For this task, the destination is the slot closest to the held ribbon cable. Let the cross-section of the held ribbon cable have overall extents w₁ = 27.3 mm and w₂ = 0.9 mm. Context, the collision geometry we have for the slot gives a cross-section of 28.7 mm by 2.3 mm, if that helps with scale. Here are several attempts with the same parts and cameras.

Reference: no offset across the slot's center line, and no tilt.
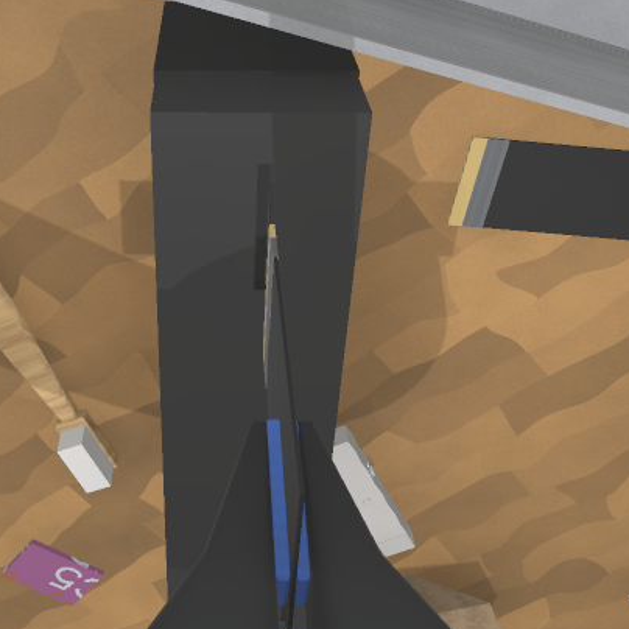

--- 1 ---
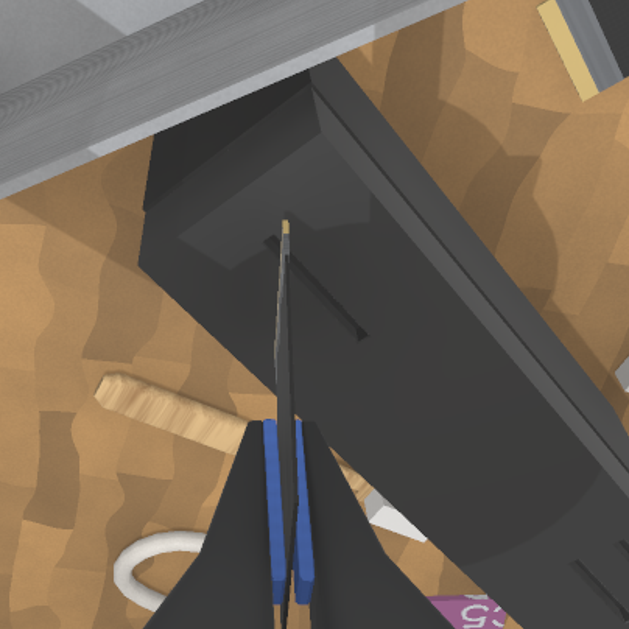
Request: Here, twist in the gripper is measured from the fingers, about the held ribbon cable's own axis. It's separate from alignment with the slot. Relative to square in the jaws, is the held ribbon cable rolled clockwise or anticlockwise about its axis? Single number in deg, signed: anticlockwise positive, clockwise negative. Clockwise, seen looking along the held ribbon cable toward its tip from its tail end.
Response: 0
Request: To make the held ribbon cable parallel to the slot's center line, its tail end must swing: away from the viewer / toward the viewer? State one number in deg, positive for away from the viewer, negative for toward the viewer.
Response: -1
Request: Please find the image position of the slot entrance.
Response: (318, 291)
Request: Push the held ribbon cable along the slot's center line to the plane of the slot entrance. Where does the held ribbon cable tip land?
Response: (280, 276)
